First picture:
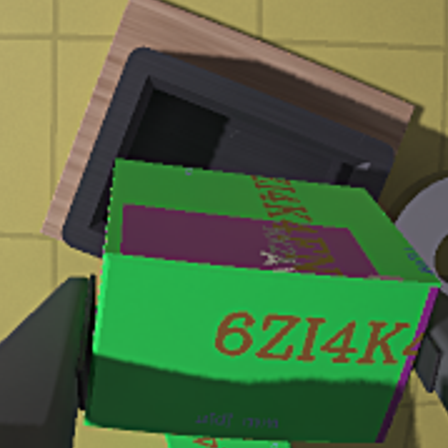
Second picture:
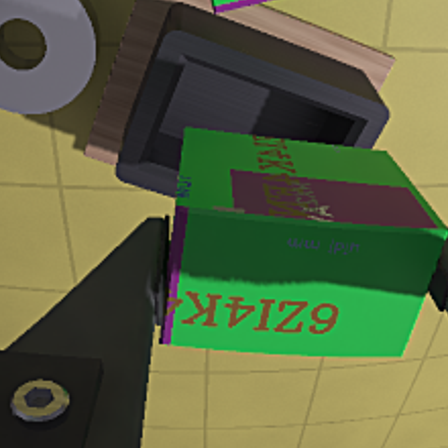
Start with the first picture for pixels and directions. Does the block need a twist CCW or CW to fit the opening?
It needs a 13.4° twist CW.
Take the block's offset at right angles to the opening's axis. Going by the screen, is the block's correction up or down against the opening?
The correction is up on the screen.
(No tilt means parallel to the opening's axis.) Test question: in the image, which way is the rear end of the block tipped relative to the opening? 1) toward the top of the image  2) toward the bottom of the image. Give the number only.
2
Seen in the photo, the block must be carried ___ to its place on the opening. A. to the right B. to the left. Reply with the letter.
A
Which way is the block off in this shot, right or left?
It's off to the left.
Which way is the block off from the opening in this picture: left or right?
left
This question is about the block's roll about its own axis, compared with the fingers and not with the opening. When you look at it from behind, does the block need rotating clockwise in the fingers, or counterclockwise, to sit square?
counterclockwise
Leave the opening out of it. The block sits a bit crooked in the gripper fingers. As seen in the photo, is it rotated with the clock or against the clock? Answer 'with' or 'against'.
with
